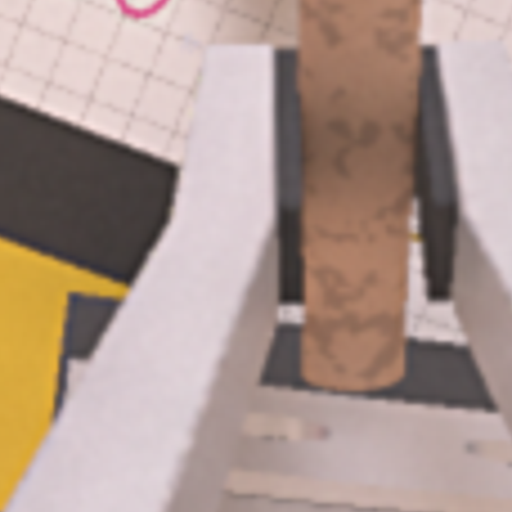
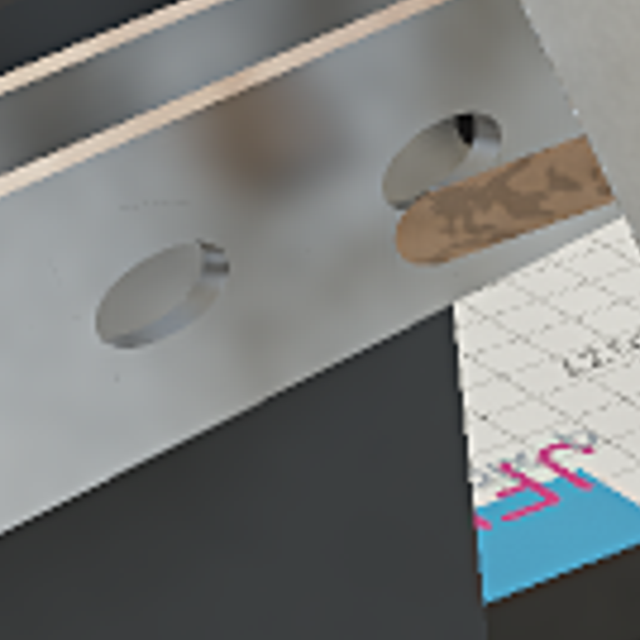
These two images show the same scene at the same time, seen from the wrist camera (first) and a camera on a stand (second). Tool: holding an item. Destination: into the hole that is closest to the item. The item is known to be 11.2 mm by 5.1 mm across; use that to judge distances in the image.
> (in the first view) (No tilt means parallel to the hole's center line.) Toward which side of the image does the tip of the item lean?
Right
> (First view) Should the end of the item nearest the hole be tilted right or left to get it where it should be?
left
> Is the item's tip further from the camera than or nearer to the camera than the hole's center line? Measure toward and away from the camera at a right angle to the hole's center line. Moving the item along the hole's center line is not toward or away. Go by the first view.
Further
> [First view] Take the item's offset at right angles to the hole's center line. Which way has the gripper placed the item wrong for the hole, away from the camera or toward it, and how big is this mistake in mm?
Away from the camera, 2.1 mm.
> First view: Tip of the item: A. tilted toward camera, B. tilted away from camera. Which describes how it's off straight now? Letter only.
B
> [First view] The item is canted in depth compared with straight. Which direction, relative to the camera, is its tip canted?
Away from the camera
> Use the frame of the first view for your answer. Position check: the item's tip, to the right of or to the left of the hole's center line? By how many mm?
7.3 mm right
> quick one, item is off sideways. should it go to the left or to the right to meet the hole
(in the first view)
to the left
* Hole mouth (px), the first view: (276, 426)
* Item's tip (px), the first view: (353, 373)
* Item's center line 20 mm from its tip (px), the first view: (356, 242)
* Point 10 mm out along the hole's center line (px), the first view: (292, 344)
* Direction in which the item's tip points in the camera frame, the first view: [0.00, 0.78, 0.63]
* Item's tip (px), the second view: (440, 226)
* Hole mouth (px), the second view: (442, 161)
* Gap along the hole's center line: 7.3 mm
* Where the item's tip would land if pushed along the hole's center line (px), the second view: (371, 203)
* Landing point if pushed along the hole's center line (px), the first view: (341, 432)
